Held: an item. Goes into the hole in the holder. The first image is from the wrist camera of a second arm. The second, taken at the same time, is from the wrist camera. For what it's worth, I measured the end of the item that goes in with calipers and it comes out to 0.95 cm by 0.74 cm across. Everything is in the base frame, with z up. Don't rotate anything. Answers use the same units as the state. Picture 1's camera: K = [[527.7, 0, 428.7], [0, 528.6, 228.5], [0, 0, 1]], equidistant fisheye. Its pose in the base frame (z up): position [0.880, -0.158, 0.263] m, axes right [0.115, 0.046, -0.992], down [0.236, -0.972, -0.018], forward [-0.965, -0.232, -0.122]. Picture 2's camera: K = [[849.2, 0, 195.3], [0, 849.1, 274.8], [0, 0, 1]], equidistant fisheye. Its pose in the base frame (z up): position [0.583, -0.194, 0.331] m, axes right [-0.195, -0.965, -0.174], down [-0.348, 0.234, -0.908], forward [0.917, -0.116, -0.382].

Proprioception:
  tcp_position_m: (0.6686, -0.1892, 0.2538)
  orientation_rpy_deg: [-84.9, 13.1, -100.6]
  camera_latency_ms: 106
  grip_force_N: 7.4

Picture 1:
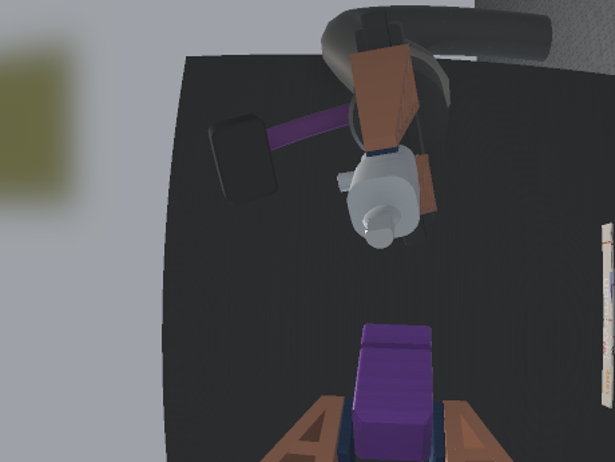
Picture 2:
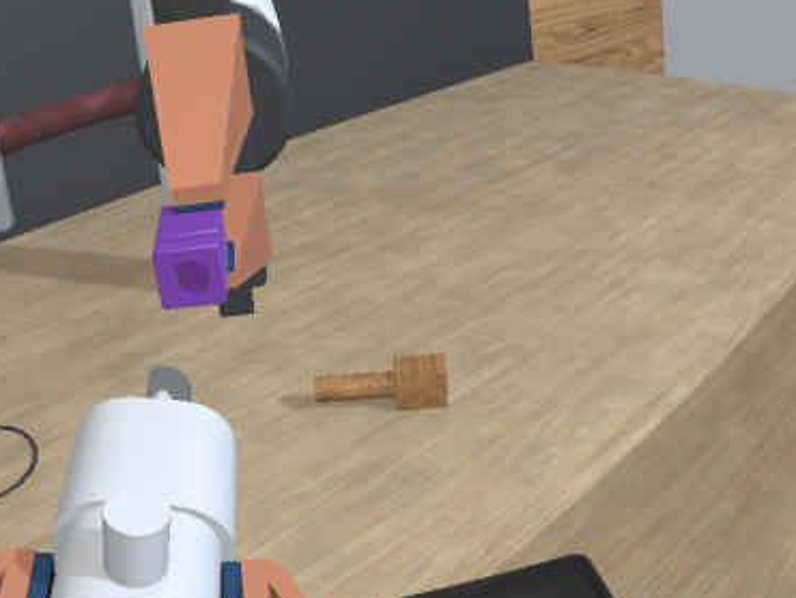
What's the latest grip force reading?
7.4 N
